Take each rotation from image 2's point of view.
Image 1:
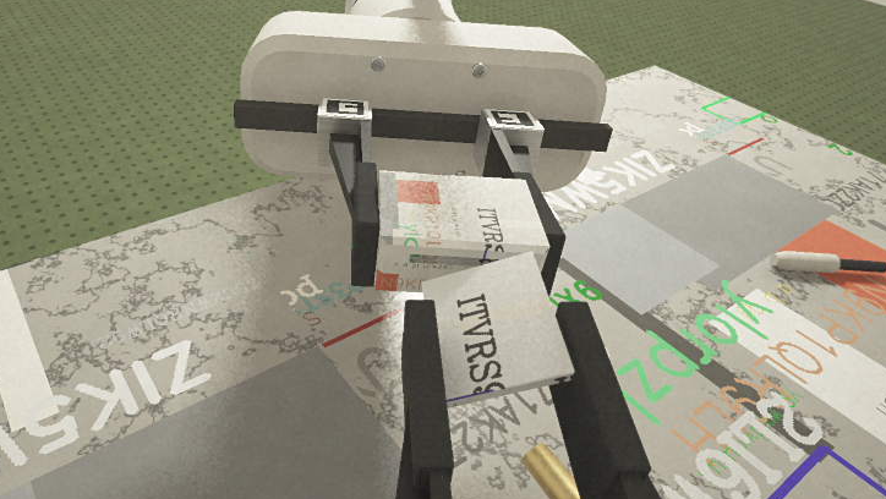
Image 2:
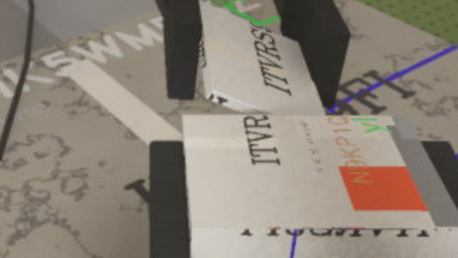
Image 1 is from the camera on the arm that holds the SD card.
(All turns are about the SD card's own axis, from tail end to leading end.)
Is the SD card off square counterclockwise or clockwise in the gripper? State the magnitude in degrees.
Clockwise, 22 deg

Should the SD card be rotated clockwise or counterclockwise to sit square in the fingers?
Counterclockwise
